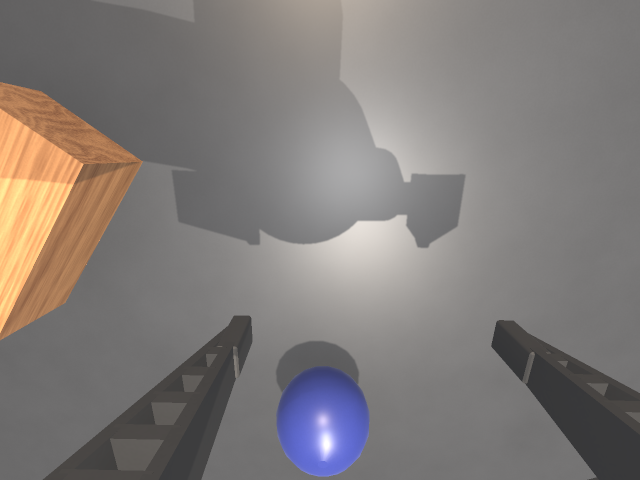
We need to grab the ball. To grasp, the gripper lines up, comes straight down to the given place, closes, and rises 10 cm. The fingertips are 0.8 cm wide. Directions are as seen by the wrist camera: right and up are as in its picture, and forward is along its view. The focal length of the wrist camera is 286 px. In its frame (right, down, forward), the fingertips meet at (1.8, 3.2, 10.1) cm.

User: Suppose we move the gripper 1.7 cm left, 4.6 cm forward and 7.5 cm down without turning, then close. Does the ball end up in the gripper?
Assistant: No
